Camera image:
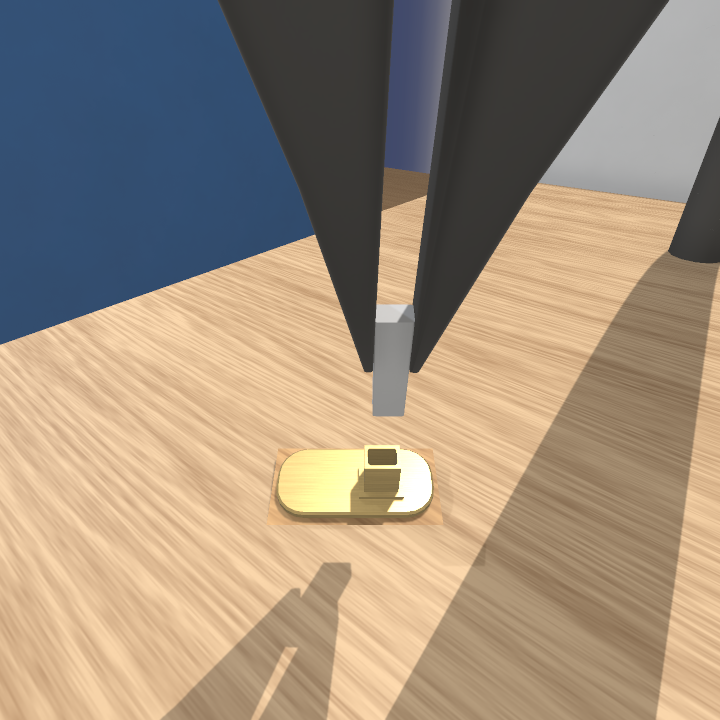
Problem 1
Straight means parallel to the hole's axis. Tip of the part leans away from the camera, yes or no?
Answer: Yes
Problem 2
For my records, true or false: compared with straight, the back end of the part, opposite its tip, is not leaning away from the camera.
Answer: True
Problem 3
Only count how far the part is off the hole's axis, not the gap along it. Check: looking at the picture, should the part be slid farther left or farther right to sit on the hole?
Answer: Farther left
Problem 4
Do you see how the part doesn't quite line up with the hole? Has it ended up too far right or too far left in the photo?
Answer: It's ended up too far right.
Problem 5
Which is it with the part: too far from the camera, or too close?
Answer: Too close to the camera, 6.8 mm.
